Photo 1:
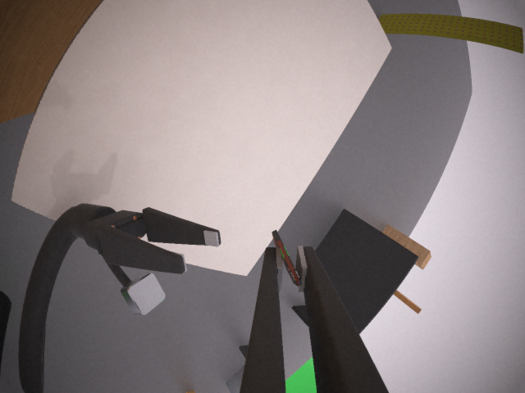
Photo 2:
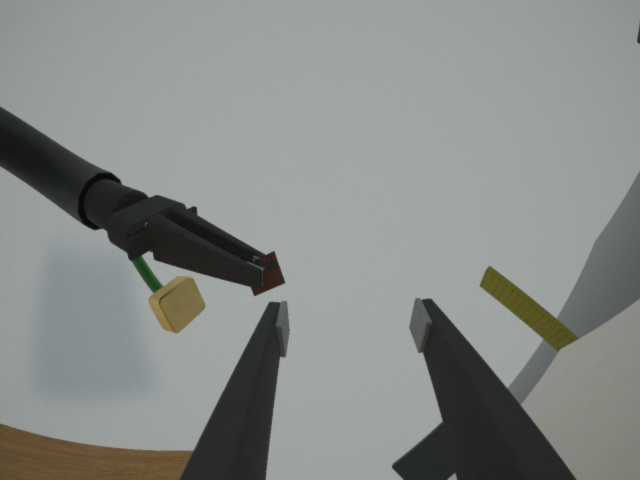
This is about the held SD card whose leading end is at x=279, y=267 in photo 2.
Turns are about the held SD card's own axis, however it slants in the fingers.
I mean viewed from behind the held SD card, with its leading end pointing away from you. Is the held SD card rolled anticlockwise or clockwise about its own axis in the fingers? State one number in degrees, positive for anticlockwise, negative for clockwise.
24
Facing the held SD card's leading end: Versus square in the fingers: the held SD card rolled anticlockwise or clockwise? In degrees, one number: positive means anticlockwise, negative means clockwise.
-24
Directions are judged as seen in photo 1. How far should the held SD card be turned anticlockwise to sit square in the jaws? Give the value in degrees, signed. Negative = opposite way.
-24
